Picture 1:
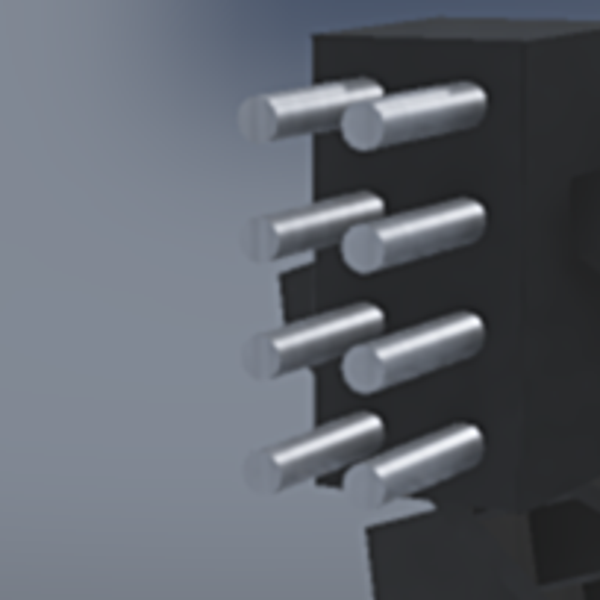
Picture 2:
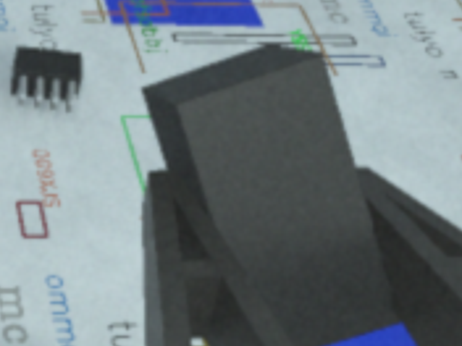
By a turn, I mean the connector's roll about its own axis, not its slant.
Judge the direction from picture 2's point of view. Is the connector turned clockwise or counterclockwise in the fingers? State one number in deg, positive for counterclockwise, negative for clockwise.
19.5
